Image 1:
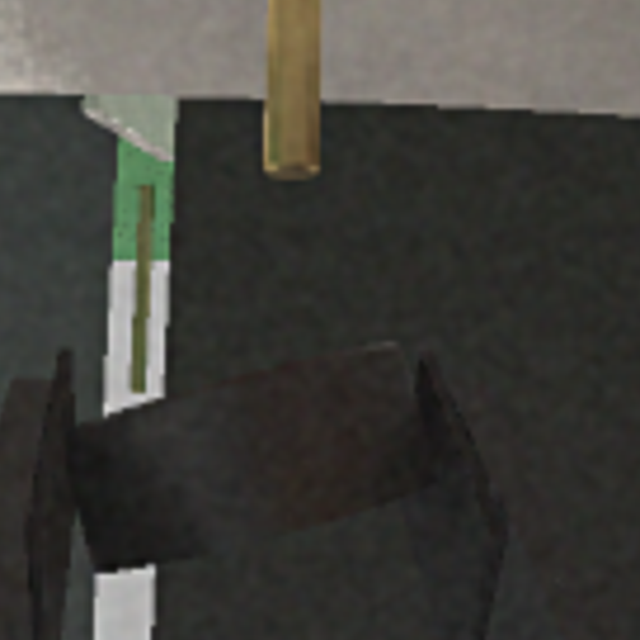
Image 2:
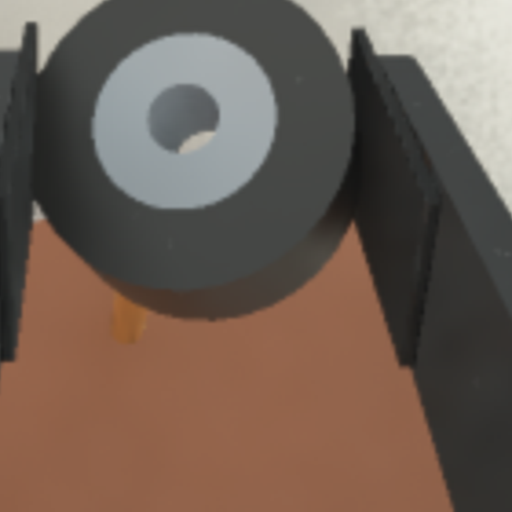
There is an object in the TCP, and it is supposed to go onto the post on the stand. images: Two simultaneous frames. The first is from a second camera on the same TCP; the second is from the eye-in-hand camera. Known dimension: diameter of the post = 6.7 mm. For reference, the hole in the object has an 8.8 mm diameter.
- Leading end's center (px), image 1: (229, 390)
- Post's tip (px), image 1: (291, 174)
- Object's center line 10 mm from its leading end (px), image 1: (252, 475)
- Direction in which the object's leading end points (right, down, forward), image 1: [-0.25, -0.95, 0.19]
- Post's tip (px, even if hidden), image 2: (147, 222)
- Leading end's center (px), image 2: (207, 163)
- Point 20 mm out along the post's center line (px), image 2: (156, 174)
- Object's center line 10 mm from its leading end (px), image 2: (192, 135)
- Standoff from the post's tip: 25 mm
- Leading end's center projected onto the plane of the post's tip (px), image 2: (188, 226)
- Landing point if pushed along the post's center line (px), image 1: (237, 170)

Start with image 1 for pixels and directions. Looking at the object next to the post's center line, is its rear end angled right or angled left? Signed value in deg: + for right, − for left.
17

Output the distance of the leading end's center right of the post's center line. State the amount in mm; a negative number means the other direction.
-6

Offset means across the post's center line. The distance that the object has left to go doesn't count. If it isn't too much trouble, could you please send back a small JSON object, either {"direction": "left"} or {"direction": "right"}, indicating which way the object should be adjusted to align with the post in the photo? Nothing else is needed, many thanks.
{"direction": "right"}

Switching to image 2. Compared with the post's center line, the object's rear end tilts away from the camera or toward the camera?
Toward

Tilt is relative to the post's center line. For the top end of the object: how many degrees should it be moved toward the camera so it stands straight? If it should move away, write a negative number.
-6°
